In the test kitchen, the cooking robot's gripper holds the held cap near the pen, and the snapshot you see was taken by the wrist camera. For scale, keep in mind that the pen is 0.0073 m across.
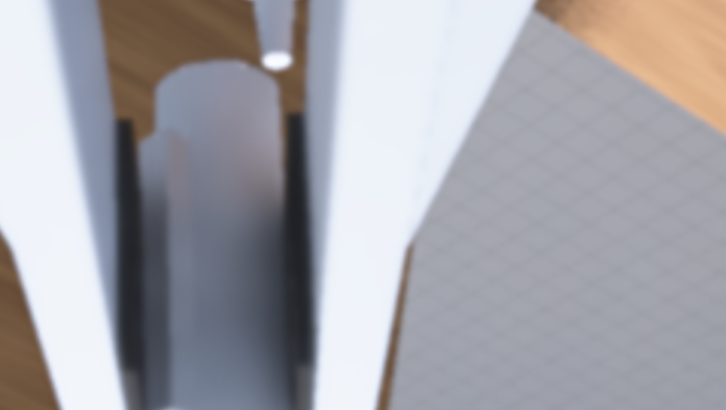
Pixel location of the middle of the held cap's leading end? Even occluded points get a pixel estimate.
(216, 90)

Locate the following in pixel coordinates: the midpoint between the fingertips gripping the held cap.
(218, 338)

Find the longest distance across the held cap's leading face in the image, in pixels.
122 px

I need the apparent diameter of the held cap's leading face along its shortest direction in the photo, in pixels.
60 px

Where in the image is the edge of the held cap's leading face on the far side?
(218, 120)

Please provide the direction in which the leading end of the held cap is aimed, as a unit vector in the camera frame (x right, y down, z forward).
[-0.04, -0.93, 0.37]

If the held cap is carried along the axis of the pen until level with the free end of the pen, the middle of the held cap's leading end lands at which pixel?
(215, 53)

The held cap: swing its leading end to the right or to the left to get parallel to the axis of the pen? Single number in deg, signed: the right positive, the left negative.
0

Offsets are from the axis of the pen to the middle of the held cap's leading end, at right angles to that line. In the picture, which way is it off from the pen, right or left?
left

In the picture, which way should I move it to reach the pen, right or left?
right

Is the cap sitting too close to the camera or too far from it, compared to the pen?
Too close

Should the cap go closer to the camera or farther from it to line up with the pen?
Farther

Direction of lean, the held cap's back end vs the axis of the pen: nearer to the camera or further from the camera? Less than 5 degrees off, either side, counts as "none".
none
